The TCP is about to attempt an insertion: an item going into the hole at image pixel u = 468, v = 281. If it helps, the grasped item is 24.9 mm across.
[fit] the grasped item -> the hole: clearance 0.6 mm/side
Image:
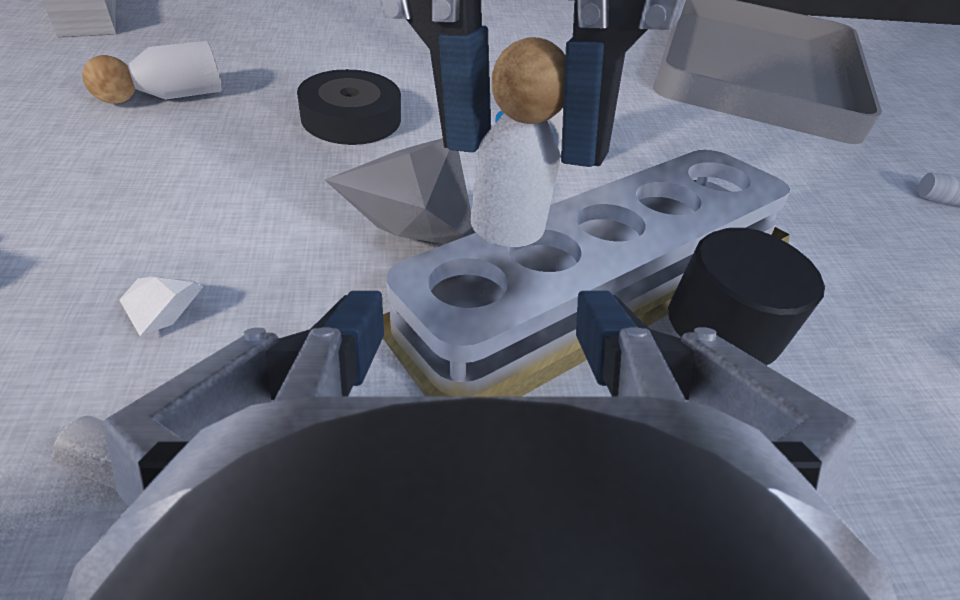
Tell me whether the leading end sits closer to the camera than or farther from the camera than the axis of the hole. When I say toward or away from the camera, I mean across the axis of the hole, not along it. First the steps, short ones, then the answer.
Leading end at (507, 224), hole at (468, 281)
Gap along the axis ≈ 13.5 mm
Pushed straight in, it lands at (505, 256)
Its miss has a component of 26.7 px farther from the camera
Scale that way ≈ 1.79 px/mm
Offset = 26.7 / 1.79 = 14.9 mm
Answer: Farther

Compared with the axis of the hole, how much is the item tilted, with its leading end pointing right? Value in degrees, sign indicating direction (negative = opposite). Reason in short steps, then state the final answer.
Leading end at (507, 224)
50 mm back along its center line: (532, 78)
If it were straight, that would be at (518, 72)
The difference has a component of 13.6 px right
At about 3.62 px/mm, that's 13.6 / 3.62 = 3.8 mm
Its rear end leans asin(3.8 / 50) = 4° that way, so its leading end points left
Answer: -4

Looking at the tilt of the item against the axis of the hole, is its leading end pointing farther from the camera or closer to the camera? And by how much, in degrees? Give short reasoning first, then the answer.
If it were straight, the item would be seen about 57° from end-on
It's seen about 54° from end-on
Its rear end leans 57 - 54 = 3° closer to the camera, so its leading end points farther from the camera
Answer: Farther, 3 degrees
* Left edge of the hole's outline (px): (428, 279)
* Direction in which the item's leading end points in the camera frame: [-0.10, 0.71, 0.70]
